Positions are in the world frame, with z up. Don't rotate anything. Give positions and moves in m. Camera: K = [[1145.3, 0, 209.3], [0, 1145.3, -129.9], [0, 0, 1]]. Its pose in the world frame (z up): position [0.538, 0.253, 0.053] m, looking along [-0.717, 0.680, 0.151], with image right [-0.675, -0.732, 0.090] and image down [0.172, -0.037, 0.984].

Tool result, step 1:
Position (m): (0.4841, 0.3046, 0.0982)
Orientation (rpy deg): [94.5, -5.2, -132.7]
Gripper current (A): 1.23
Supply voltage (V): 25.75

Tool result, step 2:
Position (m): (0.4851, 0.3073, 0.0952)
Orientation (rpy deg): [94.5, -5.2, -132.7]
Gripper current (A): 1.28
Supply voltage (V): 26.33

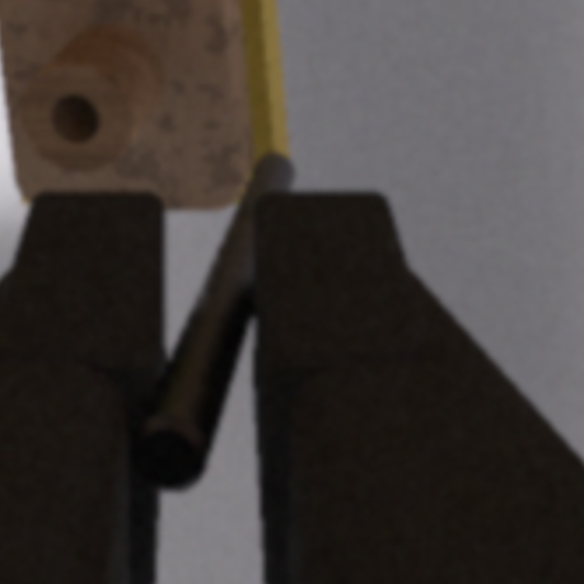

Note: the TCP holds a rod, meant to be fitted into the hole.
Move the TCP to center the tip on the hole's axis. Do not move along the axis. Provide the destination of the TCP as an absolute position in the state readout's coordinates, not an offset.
(0.4968, 0.3266, 0.0921)

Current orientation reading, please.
[94.5, -5.2, -132.7]

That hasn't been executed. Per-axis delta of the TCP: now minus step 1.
(0.0010, 0.0027, -0.0030)
